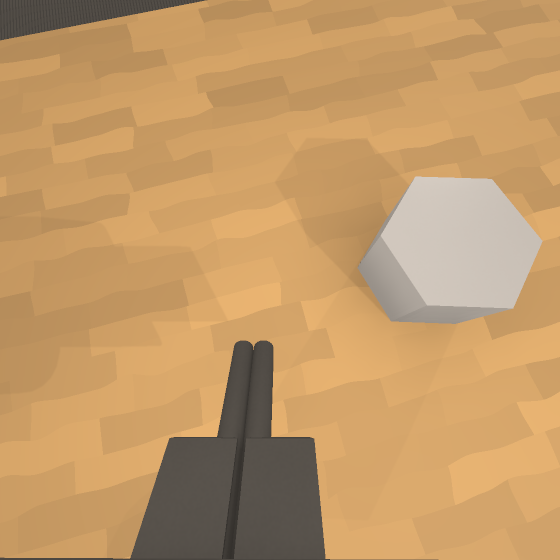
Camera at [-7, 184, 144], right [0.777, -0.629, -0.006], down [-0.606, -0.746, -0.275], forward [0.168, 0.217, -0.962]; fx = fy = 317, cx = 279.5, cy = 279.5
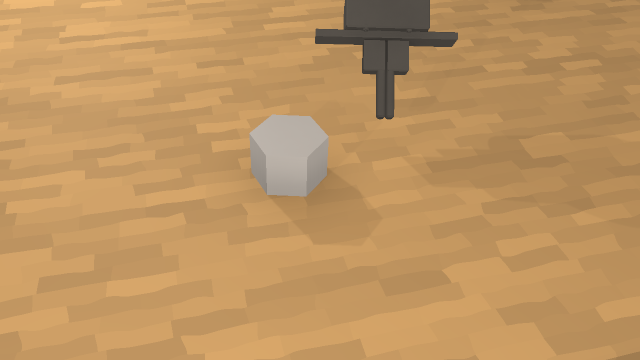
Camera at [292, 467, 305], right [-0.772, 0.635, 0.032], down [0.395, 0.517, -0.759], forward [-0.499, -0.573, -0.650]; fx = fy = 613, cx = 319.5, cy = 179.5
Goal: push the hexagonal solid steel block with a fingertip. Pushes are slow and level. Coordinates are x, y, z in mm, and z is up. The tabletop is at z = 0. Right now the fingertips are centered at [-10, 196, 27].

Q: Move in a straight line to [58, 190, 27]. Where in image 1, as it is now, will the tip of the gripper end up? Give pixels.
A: [401, 250]

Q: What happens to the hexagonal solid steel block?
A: It slides, and turns clockwise by about 10° (seen from above).

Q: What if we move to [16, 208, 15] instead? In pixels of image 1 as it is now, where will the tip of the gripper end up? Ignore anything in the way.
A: [288, 288]

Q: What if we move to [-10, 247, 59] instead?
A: [139, 205]
